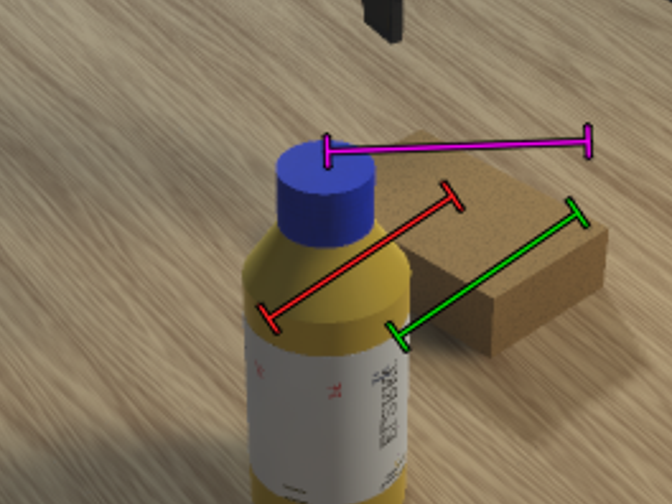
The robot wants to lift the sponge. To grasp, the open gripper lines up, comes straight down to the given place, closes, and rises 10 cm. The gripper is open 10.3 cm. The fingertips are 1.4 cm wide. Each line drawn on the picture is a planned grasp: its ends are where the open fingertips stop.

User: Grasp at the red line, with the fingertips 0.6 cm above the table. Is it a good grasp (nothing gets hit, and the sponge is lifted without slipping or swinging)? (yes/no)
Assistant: no
